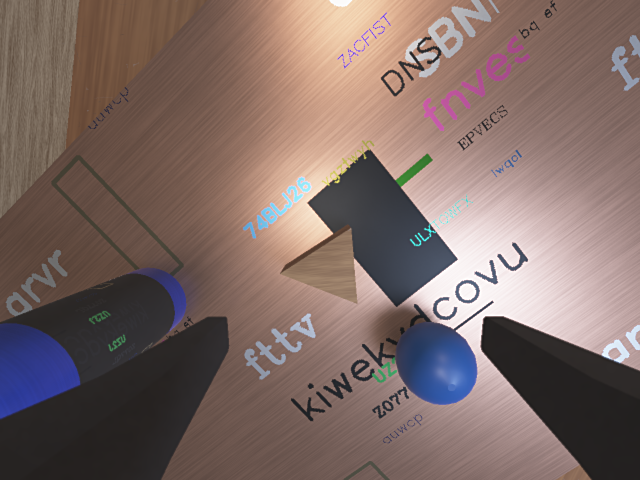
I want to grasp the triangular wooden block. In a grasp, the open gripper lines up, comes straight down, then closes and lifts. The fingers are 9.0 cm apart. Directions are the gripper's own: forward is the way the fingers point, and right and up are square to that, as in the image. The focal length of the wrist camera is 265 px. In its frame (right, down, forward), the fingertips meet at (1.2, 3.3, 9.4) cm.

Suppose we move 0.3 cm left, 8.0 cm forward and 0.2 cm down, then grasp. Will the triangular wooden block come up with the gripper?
Yes.
